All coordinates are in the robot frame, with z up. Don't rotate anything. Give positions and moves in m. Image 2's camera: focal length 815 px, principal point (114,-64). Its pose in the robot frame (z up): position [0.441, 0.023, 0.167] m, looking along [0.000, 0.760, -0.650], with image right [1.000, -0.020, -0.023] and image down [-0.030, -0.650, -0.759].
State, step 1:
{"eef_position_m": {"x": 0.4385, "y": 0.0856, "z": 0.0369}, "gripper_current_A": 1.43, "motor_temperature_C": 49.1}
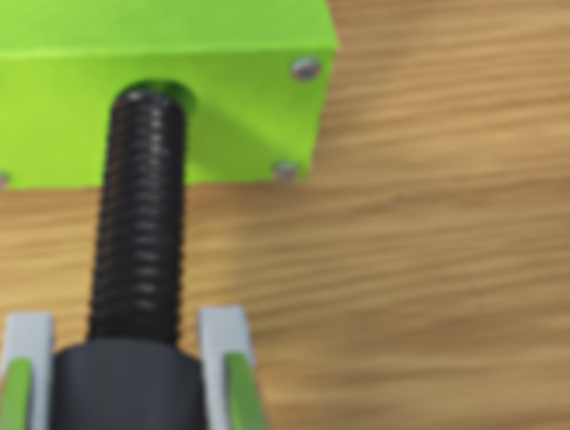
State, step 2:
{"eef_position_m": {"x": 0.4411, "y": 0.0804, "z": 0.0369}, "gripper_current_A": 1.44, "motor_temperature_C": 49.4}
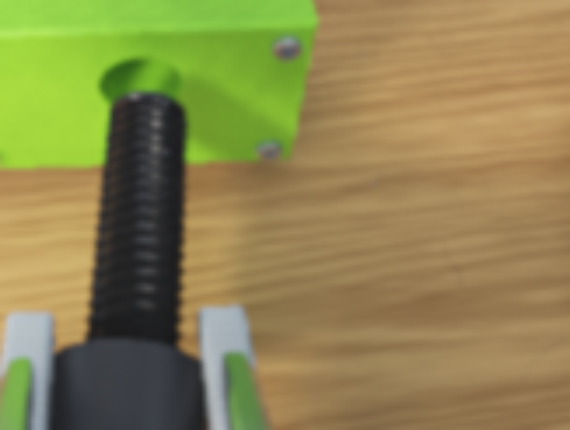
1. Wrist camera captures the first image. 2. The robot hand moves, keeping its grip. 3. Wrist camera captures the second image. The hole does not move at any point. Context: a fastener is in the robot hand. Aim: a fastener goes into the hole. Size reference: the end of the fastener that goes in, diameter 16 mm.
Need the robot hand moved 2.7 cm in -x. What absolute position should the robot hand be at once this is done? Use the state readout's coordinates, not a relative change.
{"x": 0.4141, "y": 0.0804, "z": 0.0369}

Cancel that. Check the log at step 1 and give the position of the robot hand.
{"x": 0.4385, "y": 0.0856, "z": 0.0369}
